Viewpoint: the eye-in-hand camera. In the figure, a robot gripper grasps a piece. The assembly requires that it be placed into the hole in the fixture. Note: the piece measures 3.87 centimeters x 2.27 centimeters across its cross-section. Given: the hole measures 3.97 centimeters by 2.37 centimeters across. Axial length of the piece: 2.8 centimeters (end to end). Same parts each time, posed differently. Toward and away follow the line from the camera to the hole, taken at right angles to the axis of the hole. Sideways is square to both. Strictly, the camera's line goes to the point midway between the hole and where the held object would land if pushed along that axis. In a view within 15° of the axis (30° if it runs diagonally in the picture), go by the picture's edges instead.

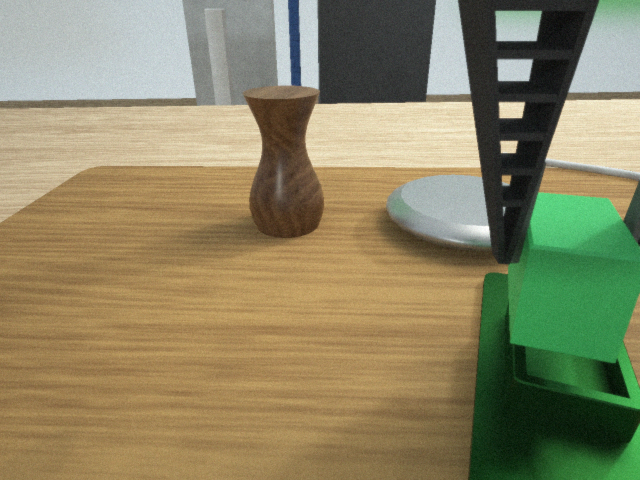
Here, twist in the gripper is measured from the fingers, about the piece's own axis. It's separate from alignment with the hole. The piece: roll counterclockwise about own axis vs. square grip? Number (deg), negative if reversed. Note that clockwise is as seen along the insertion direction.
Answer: -20

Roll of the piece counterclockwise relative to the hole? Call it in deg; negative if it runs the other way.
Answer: 0

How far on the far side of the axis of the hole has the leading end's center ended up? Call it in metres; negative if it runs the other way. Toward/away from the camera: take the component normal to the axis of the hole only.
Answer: -0.0060

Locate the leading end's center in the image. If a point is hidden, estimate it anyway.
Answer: (552, 310)

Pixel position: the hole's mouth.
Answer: (567, 337)

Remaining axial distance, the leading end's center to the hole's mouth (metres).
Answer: 0.0111 m

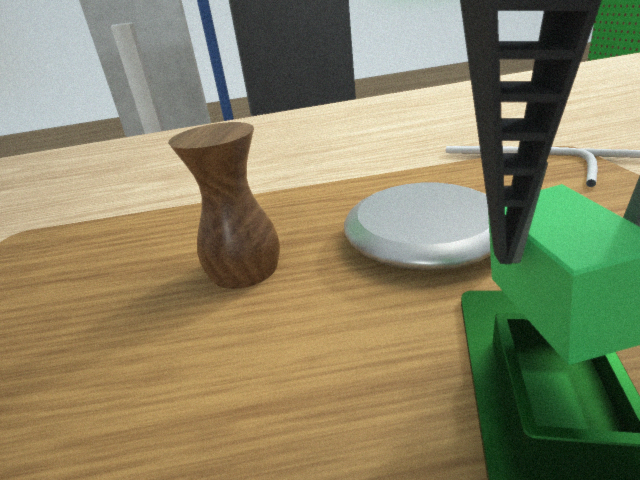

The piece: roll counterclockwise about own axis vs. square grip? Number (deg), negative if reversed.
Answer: +7

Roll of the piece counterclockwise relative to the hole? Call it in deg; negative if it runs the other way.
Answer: +18

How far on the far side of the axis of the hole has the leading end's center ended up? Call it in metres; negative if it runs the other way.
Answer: +0.0087

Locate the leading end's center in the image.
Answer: (563, 307)

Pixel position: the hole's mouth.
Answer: (565, 367)

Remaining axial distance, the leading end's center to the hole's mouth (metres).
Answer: 0.0137 m

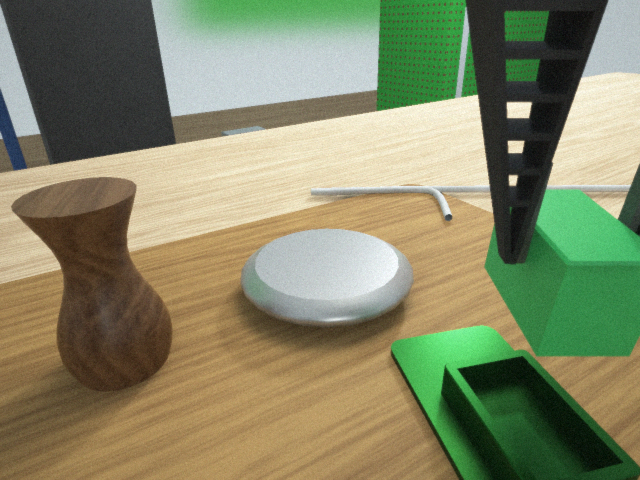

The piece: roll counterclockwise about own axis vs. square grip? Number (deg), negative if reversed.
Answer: 0

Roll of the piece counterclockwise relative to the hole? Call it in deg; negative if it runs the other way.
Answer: -13

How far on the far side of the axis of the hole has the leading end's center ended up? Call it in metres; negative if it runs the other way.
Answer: +0.0134

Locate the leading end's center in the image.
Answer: (546, 307)

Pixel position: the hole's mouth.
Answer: (529, 409)

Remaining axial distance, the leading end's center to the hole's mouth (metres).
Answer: 0.0260 m
